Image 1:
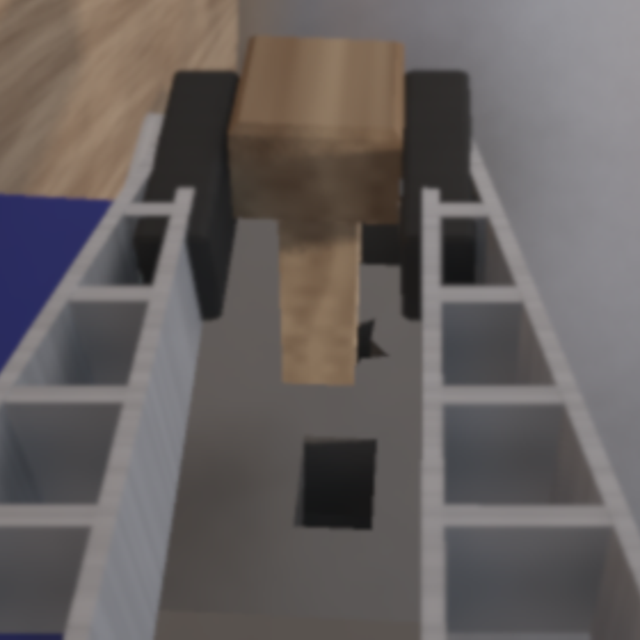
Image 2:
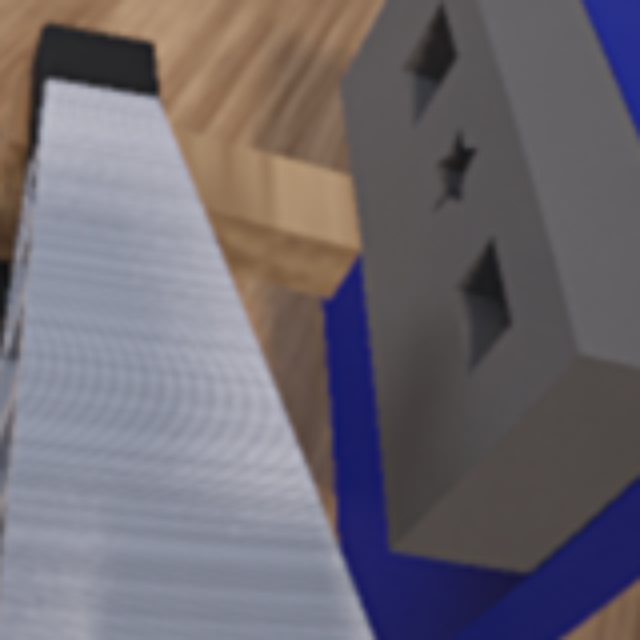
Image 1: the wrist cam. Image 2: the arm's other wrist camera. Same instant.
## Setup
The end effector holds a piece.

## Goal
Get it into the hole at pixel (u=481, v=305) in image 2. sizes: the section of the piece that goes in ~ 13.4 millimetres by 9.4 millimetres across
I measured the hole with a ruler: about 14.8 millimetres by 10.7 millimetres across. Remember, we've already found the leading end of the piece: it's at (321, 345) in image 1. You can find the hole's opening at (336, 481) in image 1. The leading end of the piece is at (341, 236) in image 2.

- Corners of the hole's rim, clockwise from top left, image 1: (303, 435), (377, 439), (372, 530), (292, 526)
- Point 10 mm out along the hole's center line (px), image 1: (338, 436)
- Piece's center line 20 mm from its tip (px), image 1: (321, 238)
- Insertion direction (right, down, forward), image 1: [-0.06, 0.80, 0.59]
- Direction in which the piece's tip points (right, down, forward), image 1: [-0.05, 0.80, 0.59]
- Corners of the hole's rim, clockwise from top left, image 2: (492, 235), (512, 323), (468, 376), (453, 288)
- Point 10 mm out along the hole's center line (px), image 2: (412, 287)
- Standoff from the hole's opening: 17.8 mm
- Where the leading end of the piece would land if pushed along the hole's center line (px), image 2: (459, 268)
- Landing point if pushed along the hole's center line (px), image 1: (320, 427)
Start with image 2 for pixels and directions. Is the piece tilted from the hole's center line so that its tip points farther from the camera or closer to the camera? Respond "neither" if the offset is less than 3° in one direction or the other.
neither
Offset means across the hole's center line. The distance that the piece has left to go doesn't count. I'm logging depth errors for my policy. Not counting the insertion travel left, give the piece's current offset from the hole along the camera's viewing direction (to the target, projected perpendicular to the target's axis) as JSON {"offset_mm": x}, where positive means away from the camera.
{"offset_mm": 8.7}
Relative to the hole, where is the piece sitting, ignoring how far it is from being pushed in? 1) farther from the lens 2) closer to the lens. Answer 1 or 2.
1
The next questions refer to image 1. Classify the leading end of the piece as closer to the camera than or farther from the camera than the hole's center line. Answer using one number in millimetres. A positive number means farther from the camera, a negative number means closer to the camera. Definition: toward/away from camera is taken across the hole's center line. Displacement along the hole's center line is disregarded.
9.2
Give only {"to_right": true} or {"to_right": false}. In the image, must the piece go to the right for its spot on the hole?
{"to_right": true}
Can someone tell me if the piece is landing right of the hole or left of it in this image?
It's landing left of it.
